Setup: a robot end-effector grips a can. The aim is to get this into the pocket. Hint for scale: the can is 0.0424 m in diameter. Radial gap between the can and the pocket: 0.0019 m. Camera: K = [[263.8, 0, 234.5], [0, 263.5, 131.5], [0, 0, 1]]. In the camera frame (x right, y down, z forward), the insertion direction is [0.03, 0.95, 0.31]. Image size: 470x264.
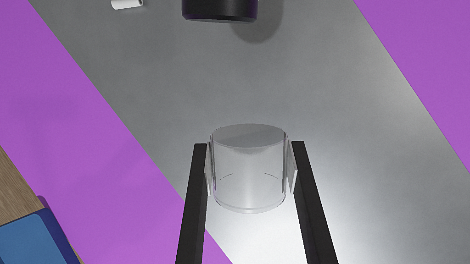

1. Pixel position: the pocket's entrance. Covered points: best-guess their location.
(248, 133)

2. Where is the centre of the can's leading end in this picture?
(219, 21)

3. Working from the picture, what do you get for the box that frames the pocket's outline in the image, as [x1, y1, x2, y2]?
[211, 123, 285, 147]

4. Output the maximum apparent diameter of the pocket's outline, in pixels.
74

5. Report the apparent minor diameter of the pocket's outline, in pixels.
24

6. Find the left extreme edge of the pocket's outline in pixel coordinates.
(211, 135)

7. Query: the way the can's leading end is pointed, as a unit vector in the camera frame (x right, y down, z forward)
[-0.05, 0.94, 0.34]

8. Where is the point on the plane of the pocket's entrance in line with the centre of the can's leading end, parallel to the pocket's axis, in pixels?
(224, 131)

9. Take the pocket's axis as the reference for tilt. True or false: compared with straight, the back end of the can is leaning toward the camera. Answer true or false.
true

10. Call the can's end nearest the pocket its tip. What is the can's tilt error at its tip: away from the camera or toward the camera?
The tip is off by 2° away from the camera.

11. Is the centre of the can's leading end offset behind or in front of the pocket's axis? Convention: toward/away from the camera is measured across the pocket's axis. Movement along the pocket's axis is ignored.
Behind

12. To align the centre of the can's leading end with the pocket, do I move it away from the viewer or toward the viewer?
Toward

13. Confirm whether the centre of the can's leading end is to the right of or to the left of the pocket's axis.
Left

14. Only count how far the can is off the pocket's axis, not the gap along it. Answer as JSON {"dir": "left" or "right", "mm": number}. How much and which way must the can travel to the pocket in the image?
{"dir": "right", "mm": 15}

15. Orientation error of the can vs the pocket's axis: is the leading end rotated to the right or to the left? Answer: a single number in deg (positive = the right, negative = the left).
-5
